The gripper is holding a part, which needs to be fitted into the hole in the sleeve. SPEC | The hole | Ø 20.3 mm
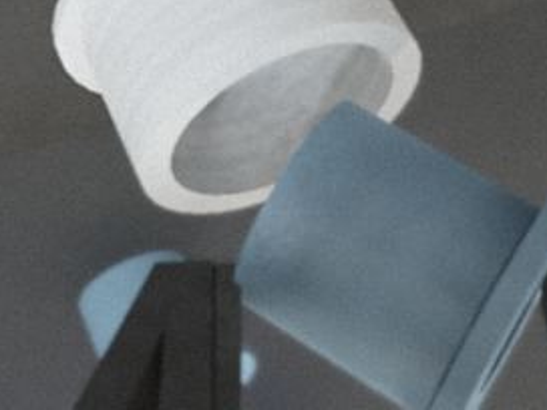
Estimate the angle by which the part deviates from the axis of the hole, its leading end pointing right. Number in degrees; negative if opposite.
-31
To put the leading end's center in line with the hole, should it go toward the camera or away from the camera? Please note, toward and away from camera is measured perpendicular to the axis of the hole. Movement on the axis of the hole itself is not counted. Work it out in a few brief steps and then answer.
Leading end at [295, 199], hole at [284, 122]
Gap along the axis ≈ 6.0 mm
Pushed straight in, it lands at [264, 139]
Its miss has a component of 5.9 px away from the camera
Scale that way ≈ 5.49 px/mm
Offset = 5.9 / 5.49 = 1.1 mm
=> Toward
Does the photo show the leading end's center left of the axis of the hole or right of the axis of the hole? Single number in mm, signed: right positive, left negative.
-2.1
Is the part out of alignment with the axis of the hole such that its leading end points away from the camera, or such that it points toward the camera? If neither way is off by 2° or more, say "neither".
Toward
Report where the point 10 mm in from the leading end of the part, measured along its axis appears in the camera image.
[403, 265]
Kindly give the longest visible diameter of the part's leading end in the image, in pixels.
228
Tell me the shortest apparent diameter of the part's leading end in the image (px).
47
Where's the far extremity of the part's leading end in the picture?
[302, 229]
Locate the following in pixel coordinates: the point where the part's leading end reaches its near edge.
[287, 164]
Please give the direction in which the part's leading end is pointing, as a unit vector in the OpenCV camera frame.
[-0.83, -0.45, 0.34]
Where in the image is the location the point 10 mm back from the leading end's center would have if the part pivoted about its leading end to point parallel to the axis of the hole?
[350, 307]
